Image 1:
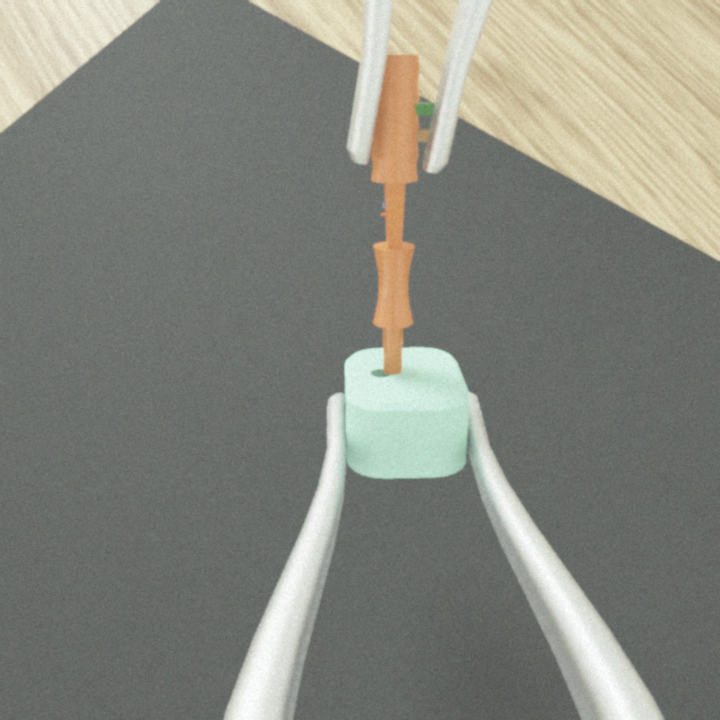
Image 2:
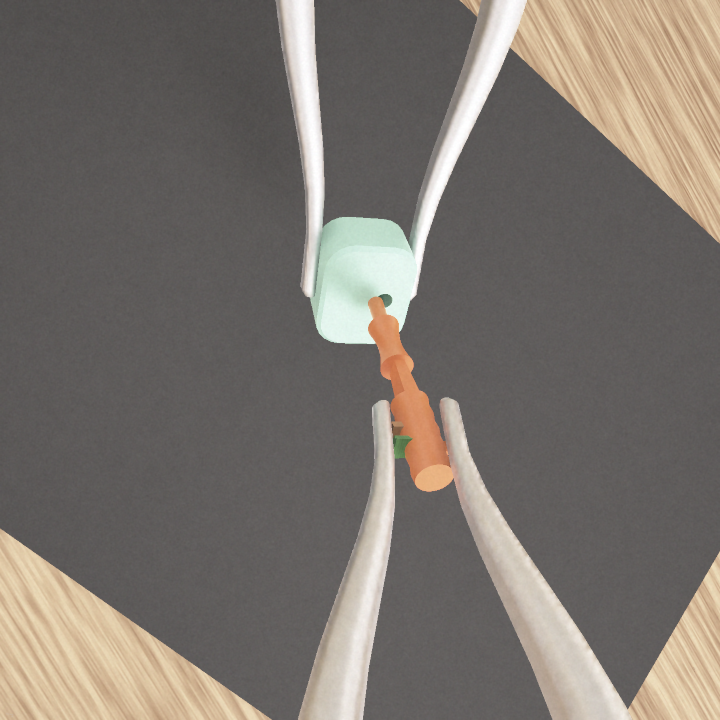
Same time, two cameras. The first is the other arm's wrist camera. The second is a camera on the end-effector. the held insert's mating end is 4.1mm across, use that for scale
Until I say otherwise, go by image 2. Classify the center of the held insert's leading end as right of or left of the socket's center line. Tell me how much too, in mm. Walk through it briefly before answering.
Tip at (375, 302), socket at (384, 300)
Gap along the axis ≈ 0.1 mm
Pushed straight in, it lands at (375, 302)
Its miss has a component of 8.9 px left
Scale that way ≈ 3.73 px/mm
Offset = 8.9 / 3.73 = 2.4 mm
=> Left, 2.4 mm
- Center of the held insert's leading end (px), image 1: (392, 371)
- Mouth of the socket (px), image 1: (381, 373)
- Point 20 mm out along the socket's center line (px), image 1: (381, 281)
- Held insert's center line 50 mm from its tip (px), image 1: (395, 123)
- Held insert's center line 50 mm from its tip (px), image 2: (420, 436)
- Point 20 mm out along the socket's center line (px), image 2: (400, 347)
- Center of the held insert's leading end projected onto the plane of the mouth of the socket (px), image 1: (392, 371)
